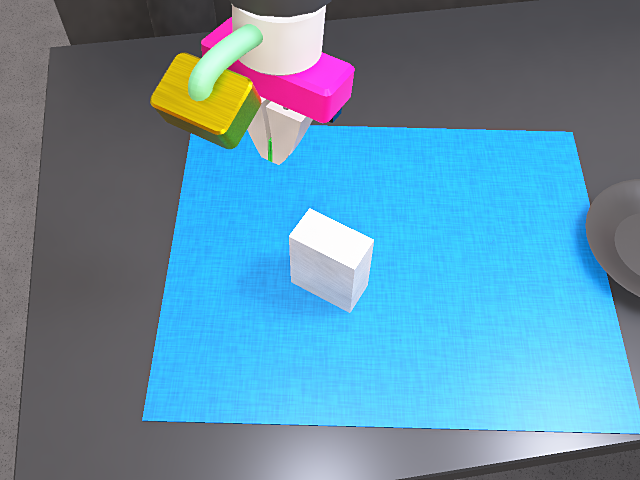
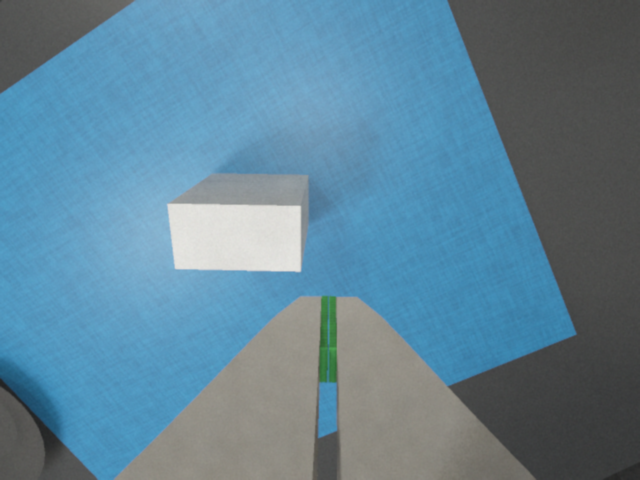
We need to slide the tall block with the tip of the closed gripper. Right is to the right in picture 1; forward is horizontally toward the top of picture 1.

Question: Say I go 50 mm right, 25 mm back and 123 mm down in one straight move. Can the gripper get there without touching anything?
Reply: No.
